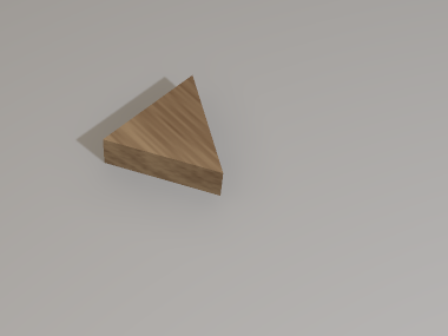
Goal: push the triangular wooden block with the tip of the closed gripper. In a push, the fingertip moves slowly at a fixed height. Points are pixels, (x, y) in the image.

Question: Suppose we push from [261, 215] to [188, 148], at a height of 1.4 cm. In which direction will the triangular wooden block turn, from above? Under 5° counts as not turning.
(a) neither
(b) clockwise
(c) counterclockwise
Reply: a
